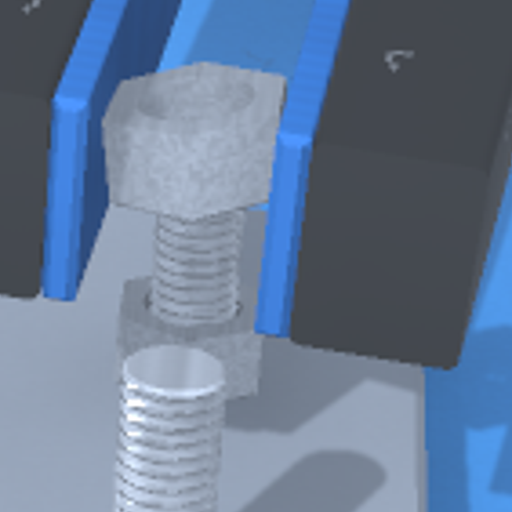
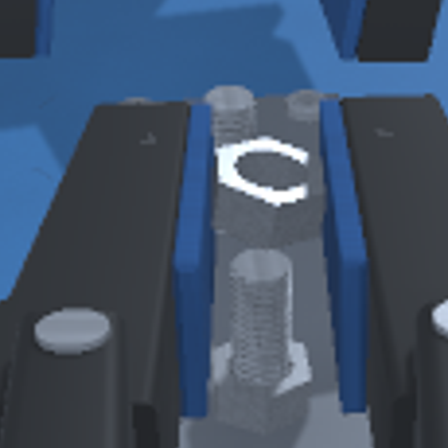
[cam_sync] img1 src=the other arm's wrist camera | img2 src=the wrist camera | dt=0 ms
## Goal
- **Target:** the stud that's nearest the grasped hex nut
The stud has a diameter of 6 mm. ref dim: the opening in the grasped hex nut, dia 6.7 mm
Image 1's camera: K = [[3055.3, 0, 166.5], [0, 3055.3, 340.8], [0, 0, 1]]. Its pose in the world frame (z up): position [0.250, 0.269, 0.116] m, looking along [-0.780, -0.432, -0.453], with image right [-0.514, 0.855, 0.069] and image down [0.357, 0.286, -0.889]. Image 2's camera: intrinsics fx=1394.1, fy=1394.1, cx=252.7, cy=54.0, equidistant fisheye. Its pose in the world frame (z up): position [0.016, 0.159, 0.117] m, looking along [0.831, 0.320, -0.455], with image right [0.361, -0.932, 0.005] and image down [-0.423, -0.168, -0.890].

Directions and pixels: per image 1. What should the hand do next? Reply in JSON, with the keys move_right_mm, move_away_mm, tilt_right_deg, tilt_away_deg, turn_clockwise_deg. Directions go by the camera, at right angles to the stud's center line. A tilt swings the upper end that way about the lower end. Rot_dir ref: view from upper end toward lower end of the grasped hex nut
{"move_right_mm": -0.7, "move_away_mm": -5.1, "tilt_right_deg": 9, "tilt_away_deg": -1, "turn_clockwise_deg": 0}
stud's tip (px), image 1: [175, 367]
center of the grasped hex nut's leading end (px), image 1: [201, 183]
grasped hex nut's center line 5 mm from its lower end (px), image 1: [194, 99]
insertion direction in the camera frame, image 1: [-0.07, 0.89, 0.45]
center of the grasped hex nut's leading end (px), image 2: [262, 217]
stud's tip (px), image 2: [261, 264]
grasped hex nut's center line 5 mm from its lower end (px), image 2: [271, 170]
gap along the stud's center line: 8.9 mm
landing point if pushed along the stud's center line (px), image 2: [262, 296]
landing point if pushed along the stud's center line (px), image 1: [190, 327]
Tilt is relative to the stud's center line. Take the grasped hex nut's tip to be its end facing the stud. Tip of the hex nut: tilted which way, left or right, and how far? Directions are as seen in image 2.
9° to the left
